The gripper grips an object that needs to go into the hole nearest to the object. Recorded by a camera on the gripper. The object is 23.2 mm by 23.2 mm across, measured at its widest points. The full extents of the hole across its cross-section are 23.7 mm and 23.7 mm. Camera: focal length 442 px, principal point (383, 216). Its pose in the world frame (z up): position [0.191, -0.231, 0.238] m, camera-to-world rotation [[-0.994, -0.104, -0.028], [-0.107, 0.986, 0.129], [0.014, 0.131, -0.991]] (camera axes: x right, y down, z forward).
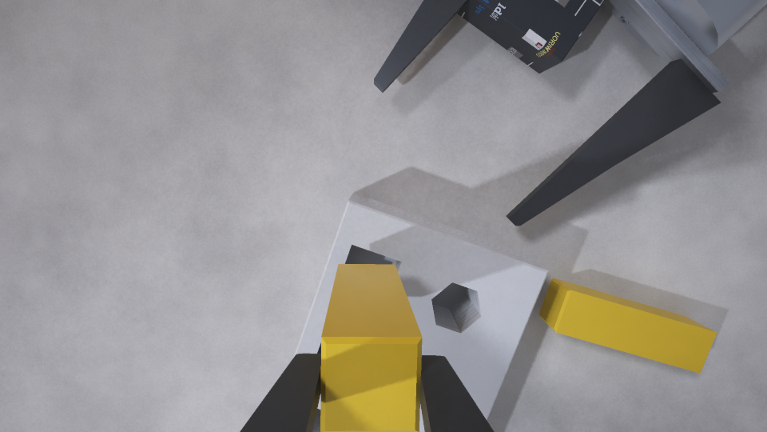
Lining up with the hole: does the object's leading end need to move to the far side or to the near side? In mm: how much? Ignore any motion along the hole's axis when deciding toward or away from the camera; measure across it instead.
1 mm to the near side
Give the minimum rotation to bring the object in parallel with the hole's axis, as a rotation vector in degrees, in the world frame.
[-2, 2, 0]
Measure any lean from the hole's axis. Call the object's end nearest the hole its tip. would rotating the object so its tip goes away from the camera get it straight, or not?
no
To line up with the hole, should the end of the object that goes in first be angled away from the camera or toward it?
toward
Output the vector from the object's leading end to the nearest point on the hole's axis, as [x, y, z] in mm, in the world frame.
[-0.2, -1.3, 0.0]
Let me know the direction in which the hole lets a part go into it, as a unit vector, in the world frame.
[0.00, 0.00, -1.00]
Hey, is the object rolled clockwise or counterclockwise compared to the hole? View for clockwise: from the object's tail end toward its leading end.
counterclockwise
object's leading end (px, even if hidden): (366, 291)
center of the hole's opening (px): (367, 277)
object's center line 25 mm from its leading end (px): (367, 309)
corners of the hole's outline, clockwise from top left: (351, 244), (401, 261), (383, 309), (334, 293)
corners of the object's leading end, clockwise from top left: (341, 266), (391, 266), (390, 315), (340, 315)
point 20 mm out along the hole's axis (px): (366, 290)
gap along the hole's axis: 16 mm
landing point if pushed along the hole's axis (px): (367, 280)
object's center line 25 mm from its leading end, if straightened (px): (364, 311)
